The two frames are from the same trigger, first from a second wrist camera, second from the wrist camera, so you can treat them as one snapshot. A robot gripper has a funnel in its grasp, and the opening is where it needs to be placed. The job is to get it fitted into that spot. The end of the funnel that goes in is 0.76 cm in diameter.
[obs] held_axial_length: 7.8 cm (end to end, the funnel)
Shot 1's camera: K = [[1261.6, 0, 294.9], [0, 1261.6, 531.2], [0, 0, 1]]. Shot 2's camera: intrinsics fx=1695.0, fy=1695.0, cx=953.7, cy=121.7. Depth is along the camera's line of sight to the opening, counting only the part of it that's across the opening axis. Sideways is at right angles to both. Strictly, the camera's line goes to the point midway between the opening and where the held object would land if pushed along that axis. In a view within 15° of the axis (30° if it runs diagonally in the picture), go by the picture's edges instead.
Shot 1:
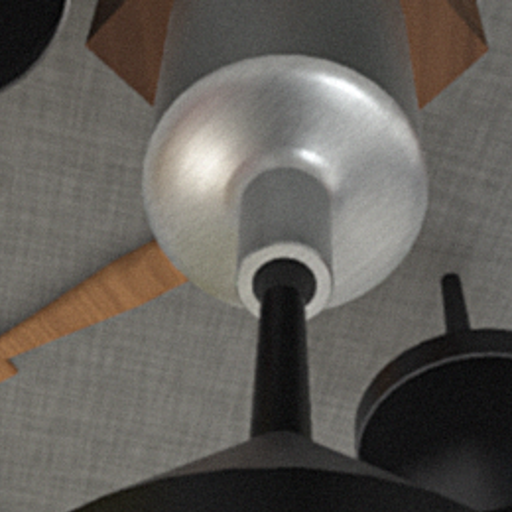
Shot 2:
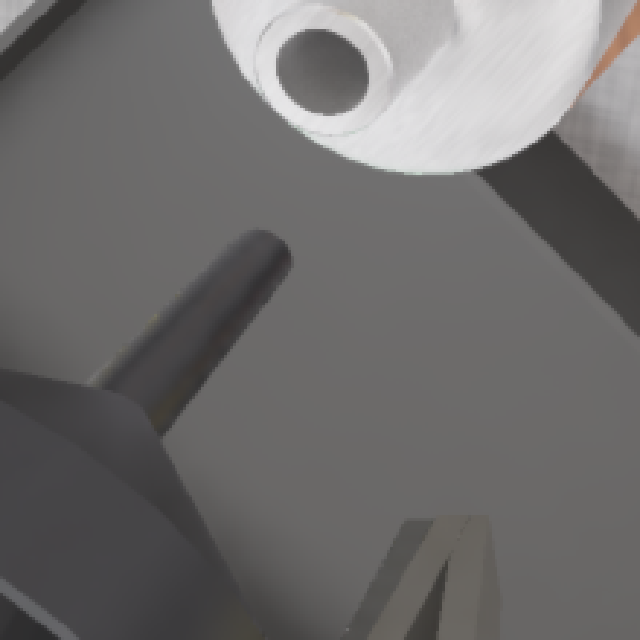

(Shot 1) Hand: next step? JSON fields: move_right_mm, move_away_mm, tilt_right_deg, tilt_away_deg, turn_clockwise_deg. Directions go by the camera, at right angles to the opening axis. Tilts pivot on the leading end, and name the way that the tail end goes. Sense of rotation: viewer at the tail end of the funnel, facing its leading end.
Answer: {"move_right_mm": 0.2, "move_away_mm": 11.1, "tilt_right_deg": 0, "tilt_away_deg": 0, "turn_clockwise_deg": 0}
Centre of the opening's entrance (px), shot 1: [284, 285]
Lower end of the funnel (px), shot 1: [282, 304]
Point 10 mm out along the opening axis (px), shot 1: [283, 323]
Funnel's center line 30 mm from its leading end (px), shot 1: [280, 451]
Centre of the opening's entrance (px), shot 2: [322, 72]
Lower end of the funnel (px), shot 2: [260, 257]
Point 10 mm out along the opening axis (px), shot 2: [286, 107]
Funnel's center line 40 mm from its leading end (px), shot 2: [47, 496]
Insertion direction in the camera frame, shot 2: [0.02, -0.38, 0.93]
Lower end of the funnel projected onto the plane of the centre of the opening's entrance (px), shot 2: [340, 168]
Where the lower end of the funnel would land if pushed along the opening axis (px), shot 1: [283, 220]
